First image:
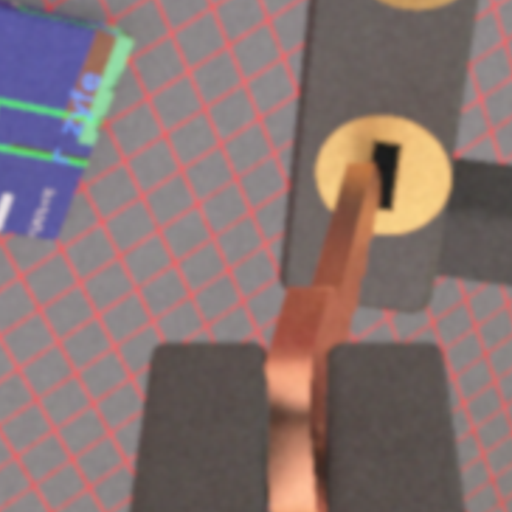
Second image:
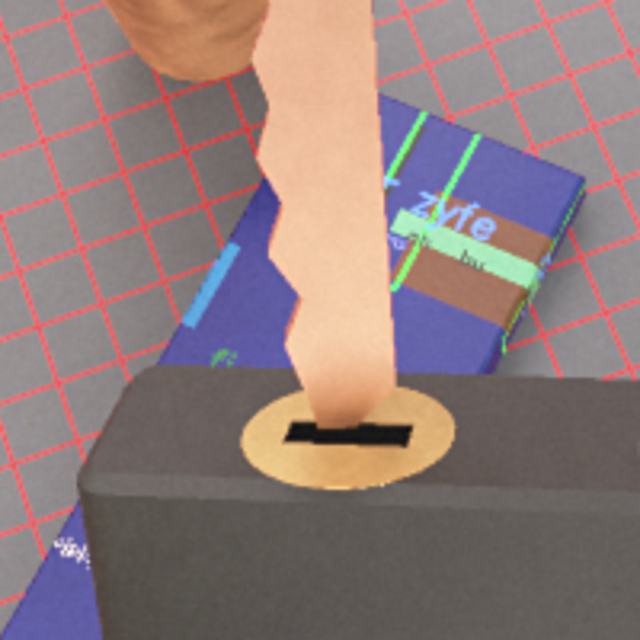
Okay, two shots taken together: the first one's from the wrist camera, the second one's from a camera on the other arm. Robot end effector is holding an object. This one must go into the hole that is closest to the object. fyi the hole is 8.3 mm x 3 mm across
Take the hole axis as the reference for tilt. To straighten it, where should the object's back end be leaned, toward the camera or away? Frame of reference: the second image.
It should be leaned toward the camera.
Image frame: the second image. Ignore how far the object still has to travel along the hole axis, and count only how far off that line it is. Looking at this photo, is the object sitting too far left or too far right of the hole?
It's sitting too far left.
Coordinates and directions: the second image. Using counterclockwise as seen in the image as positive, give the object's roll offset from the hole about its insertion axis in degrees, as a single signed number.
9
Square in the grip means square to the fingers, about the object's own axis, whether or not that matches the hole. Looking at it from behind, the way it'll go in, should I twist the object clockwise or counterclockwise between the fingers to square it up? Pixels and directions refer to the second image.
clockwise
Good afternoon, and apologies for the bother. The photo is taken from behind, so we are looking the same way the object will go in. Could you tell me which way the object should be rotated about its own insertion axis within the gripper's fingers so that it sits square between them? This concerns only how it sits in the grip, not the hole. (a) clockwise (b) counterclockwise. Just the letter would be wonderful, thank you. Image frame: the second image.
a
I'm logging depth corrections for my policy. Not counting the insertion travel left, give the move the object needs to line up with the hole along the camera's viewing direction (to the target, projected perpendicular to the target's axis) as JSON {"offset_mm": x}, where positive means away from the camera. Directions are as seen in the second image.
{"offset_mm": -1.9}
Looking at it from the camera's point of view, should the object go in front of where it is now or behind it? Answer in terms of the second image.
front
